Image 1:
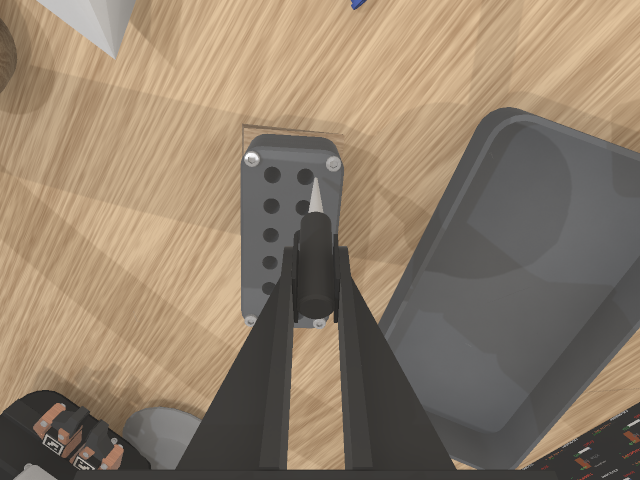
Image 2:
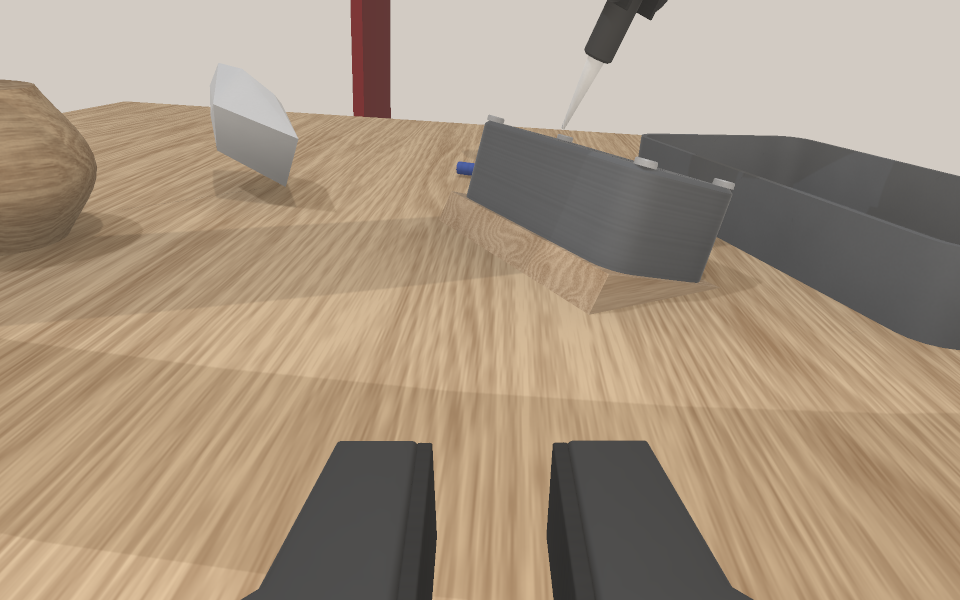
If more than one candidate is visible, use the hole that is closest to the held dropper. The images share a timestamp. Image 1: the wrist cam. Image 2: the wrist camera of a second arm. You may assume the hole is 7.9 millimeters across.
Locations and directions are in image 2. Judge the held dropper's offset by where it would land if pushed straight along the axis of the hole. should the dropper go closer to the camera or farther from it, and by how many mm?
closer to the camera, 3 mm

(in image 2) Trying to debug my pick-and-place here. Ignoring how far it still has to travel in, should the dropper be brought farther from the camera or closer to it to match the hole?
Closer

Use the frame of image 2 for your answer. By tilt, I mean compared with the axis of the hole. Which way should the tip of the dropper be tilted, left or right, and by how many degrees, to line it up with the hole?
Right, 9.6 degrees

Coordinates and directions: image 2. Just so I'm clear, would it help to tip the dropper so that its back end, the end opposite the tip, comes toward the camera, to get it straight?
No

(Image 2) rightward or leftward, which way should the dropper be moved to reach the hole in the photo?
leftward

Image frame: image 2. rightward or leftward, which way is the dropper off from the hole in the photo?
rightward

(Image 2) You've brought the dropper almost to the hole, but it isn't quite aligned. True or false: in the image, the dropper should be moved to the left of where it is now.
True
